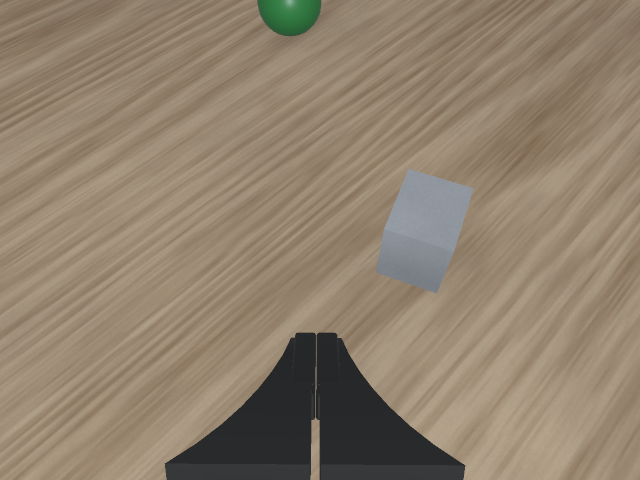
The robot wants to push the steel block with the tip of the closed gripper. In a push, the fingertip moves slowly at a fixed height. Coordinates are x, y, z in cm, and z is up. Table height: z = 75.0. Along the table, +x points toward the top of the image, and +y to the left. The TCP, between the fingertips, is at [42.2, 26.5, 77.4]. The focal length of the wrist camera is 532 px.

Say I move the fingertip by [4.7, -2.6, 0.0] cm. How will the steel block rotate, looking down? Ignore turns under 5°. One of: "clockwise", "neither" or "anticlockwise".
clockwise
